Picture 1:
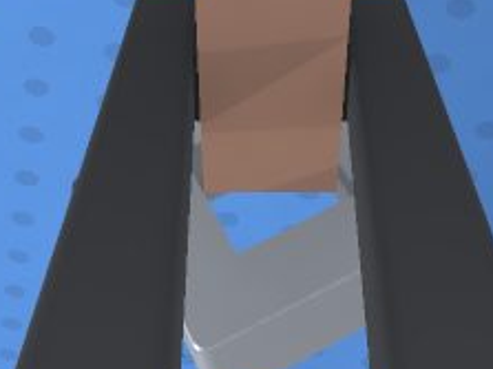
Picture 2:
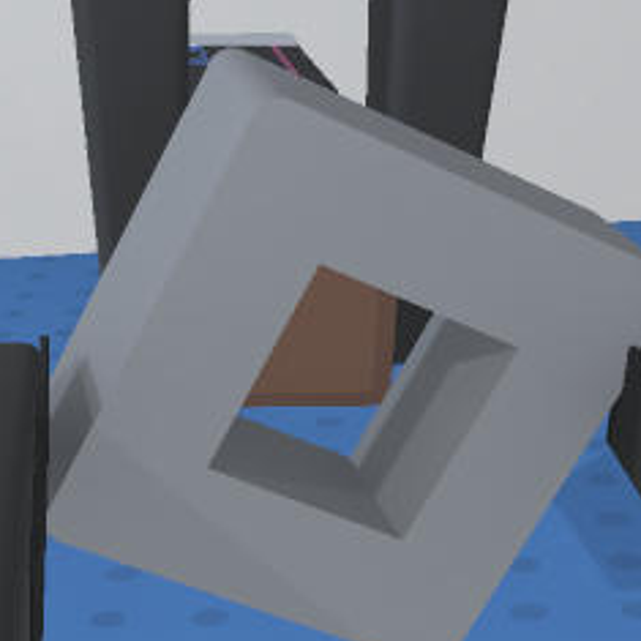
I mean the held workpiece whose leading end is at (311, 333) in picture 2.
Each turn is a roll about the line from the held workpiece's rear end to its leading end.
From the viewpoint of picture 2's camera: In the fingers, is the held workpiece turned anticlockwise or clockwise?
Clockwise

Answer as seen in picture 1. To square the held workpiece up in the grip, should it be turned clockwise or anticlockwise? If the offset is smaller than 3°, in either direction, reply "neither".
Clockwise

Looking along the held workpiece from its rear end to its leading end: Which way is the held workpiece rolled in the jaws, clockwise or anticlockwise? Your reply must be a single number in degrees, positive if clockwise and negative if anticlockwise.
26

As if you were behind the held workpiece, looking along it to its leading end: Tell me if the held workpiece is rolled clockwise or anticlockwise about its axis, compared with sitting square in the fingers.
Clockwise
